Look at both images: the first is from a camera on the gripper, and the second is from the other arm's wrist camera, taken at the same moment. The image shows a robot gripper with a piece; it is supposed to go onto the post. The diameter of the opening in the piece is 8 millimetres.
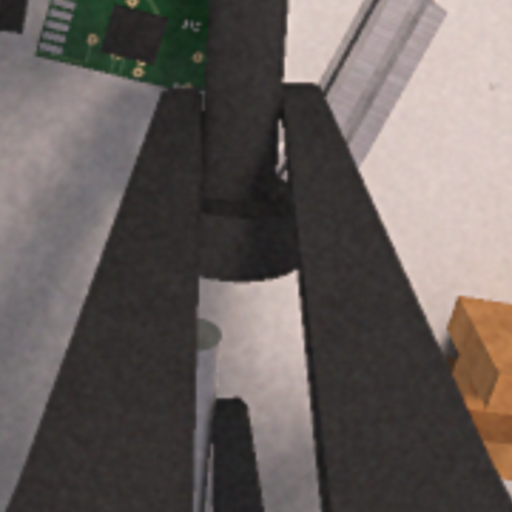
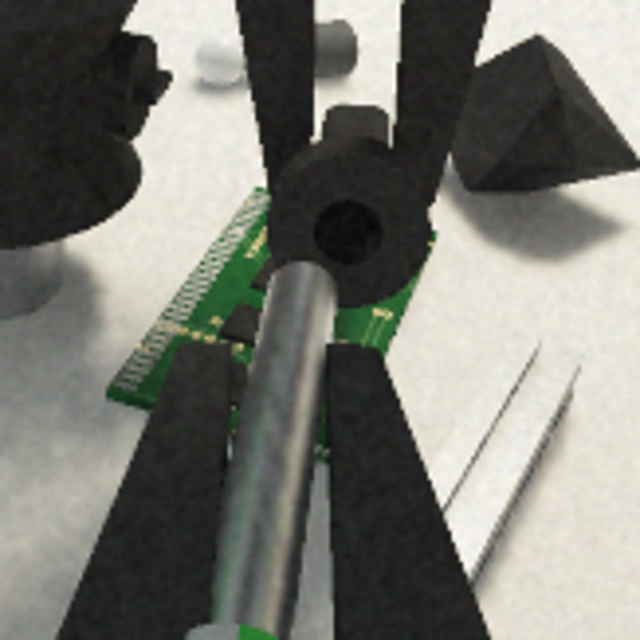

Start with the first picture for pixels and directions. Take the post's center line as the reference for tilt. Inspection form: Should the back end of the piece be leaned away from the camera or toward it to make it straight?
The back end should be leaned 8° toward the camera.
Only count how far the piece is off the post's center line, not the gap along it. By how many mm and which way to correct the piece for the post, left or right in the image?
4.1 mm left
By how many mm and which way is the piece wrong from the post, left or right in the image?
4.1 mm right
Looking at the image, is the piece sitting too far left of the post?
No
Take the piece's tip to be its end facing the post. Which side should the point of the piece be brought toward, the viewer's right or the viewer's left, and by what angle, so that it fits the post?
The viewer's left, 2°
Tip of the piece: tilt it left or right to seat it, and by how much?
Left by 2°
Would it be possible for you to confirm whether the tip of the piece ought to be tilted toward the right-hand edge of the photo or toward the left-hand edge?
It ought to be tilted toward the left-hand edge.
